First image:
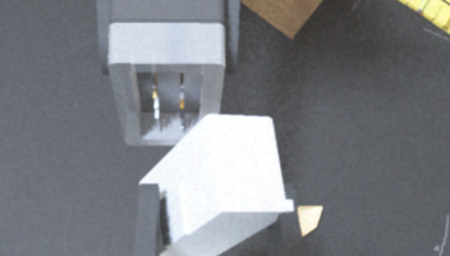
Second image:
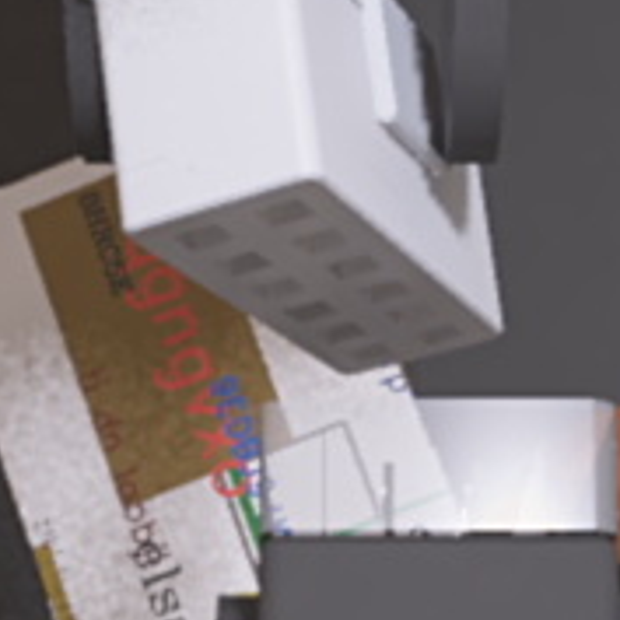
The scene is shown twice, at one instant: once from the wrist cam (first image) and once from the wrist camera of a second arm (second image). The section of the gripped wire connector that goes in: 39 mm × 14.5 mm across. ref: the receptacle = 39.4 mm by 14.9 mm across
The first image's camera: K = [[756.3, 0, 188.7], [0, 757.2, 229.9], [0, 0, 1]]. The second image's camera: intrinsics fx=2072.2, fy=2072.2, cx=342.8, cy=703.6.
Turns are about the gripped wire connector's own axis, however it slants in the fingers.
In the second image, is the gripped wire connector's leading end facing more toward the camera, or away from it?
toward
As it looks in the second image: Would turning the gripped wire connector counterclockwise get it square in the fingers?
no
